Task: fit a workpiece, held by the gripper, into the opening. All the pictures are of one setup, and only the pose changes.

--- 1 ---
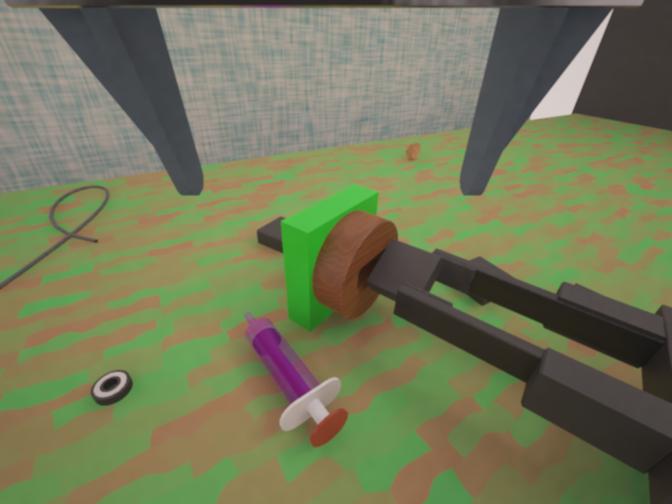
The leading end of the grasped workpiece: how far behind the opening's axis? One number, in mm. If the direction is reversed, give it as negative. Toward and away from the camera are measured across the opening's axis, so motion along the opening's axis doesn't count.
3.8
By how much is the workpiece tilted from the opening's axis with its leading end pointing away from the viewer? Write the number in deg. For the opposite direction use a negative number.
1
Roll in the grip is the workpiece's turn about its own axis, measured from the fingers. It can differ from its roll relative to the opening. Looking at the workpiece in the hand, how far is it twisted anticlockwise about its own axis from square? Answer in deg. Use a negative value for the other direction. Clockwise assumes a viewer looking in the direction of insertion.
31
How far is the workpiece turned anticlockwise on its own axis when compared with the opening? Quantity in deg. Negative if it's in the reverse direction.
31
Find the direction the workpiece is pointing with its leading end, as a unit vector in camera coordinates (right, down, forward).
[-0.80, -0.34, 0.50]

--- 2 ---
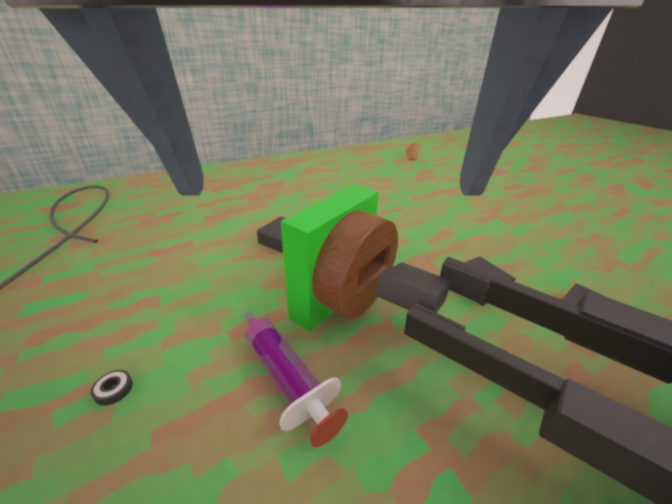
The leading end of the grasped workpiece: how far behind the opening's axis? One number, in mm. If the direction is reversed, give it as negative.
-1.7
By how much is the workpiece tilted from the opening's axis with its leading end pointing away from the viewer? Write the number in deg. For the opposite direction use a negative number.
-3
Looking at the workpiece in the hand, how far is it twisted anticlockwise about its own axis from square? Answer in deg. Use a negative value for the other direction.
-27
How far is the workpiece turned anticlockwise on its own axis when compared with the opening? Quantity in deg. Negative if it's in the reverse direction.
-18
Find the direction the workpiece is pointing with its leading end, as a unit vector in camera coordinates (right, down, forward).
[-0.84, -0.32, 0.44]

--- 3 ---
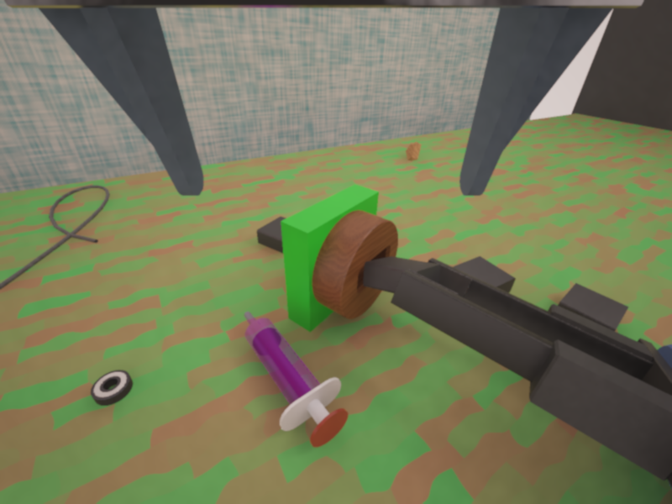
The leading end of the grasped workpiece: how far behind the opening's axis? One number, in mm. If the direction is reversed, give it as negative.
0.0
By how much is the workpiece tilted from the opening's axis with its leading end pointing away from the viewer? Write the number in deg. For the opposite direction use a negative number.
10
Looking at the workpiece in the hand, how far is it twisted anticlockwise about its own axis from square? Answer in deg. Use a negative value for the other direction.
-1
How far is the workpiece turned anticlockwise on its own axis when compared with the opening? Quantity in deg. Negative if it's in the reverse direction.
-21
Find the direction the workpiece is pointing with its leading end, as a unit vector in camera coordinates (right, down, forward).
[-0.78, -0.13, 0.61]

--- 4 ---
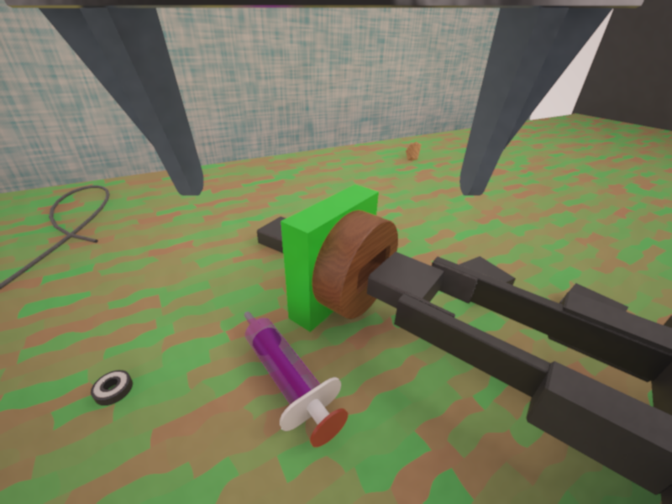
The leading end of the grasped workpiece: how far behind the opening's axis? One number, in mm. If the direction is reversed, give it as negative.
0.0
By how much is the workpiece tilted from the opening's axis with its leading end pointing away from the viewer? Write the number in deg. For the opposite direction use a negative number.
0
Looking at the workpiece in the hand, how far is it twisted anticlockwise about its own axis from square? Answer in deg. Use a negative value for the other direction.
0
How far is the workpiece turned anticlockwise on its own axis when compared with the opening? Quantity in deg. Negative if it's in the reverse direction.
0
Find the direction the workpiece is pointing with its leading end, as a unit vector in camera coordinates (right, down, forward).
[-0.80, -0.35, 0.48]

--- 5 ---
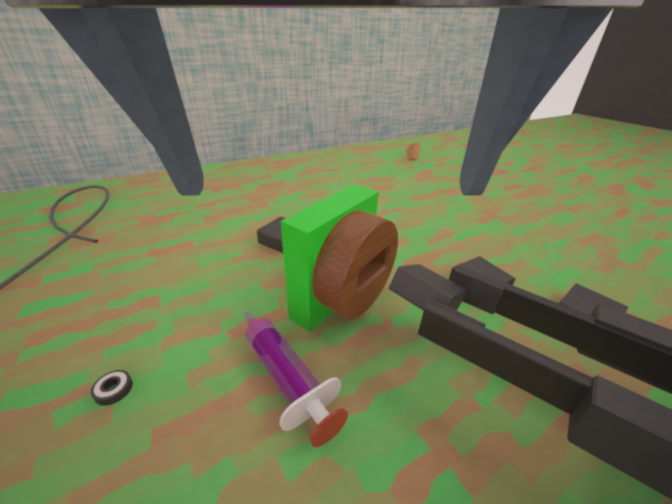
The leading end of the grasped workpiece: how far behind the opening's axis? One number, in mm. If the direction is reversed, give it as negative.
0.1
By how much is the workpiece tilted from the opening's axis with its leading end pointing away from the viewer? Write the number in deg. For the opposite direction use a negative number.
2
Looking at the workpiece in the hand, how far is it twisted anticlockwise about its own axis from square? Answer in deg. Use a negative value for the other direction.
-21
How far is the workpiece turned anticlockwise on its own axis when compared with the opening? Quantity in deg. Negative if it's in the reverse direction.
-25
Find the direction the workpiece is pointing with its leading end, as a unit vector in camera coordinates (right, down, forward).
[-0.74, -0.44, 0.51]

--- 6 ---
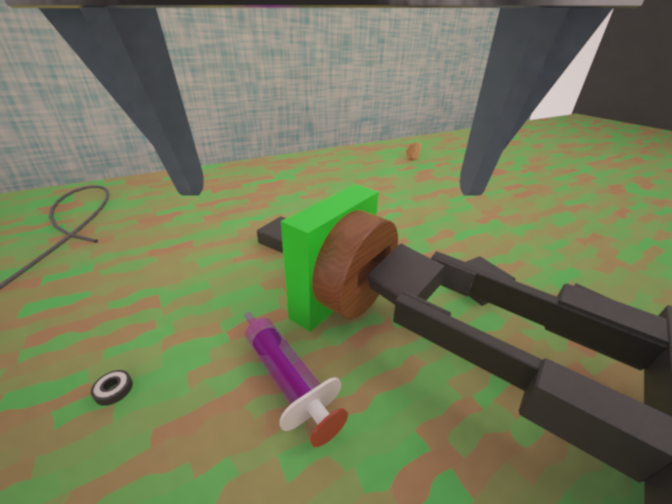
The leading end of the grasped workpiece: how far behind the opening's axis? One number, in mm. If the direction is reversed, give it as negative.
8.2
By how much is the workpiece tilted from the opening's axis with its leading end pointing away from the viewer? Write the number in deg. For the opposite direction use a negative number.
8
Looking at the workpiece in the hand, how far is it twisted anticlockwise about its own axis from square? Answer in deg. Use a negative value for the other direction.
16
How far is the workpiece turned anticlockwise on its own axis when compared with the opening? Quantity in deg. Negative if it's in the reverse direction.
21
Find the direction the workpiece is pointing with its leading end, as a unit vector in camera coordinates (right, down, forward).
[-0.68, -0.42, 0.60]
